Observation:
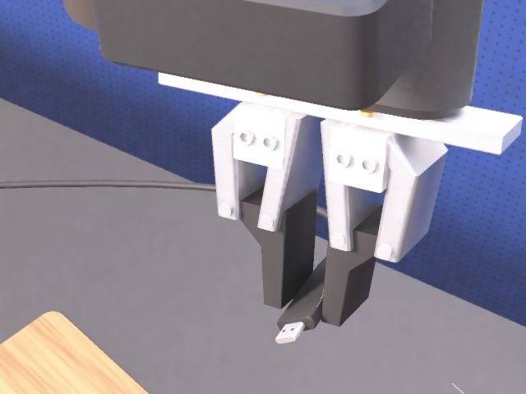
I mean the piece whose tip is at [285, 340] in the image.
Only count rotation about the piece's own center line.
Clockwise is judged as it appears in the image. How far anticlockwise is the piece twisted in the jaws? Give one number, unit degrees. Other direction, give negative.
30

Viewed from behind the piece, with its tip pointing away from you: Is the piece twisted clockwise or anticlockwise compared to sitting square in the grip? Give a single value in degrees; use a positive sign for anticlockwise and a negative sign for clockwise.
-30

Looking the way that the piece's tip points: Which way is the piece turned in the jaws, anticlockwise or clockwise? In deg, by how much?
30 deg clockwise

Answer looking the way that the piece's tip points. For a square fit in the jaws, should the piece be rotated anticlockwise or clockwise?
Anticlockwise
